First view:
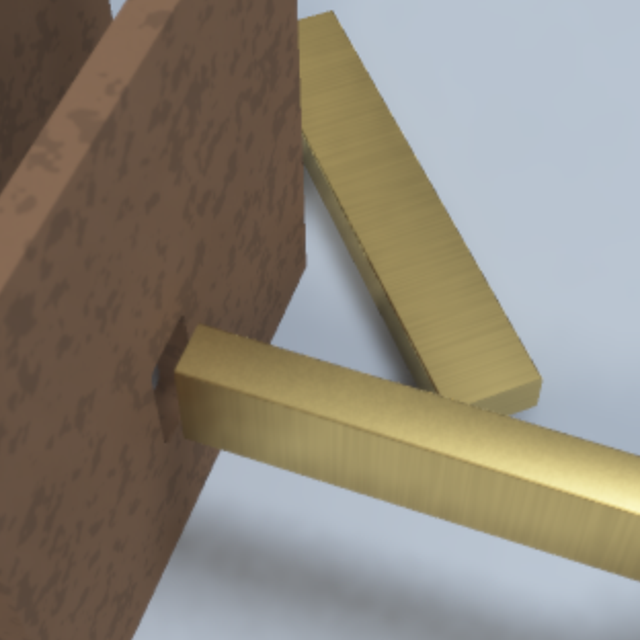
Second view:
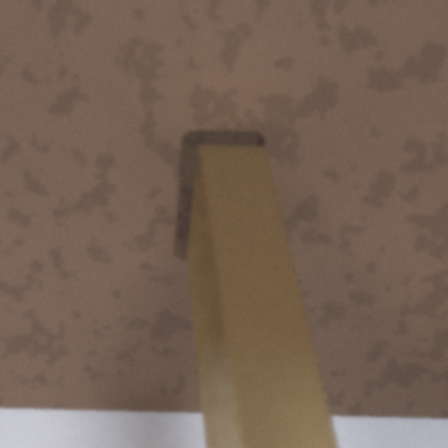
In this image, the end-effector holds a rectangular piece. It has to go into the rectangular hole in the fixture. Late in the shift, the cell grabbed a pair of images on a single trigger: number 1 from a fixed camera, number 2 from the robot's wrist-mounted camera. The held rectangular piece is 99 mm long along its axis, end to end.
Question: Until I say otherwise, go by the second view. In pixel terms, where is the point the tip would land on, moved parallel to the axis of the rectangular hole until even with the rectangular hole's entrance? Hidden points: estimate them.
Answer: x=223, y=199

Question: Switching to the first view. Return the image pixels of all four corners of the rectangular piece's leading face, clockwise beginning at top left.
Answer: x=199, y=321, x=207, y=391, x=183, y=439, x=173, y=371

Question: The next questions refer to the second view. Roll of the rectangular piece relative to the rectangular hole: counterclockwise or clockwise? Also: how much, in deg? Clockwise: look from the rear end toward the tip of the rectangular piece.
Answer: clockwise, 1°

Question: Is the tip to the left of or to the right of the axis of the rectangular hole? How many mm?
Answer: right, 0.8 mm

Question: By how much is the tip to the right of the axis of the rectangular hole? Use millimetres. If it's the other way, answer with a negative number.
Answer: +0.8

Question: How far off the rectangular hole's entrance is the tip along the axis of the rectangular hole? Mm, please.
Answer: 2.4 mm

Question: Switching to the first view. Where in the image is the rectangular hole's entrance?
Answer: x=174, y=382

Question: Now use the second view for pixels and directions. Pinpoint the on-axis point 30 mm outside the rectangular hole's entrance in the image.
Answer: x=234, y=309

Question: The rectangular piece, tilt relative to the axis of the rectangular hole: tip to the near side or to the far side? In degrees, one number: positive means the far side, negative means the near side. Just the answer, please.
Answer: 0

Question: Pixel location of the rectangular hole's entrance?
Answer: x=218, y=199

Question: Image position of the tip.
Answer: x=225, y=206

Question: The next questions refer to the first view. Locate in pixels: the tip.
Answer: x=191, y=381

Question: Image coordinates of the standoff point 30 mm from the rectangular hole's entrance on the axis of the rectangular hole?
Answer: x=364, y=440

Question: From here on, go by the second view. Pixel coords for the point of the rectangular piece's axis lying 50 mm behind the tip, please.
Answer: x=260, y=421

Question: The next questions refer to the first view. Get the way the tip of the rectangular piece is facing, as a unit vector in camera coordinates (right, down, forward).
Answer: [-0.95, -0.28, 0.16]

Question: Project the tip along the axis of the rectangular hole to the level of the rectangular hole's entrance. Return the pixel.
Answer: x=176, y=377
